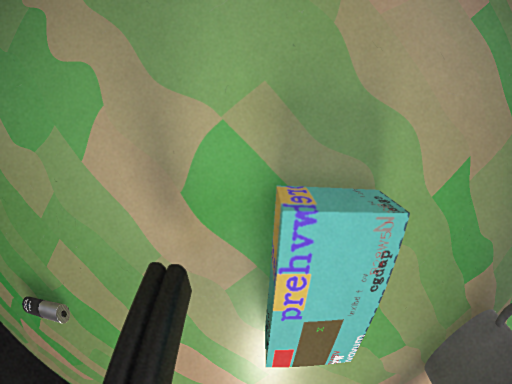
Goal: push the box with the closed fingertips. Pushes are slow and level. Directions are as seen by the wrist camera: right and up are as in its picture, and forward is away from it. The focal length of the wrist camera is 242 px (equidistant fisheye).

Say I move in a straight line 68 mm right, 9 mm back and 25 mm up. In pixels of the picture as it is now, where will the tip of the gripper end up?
(356, 215)

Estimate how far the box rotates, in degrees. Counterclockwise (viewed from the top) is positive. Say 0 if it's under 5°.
-38

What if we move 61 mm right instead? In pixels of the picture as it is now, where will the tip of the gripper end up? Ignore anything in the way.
(326, 278)
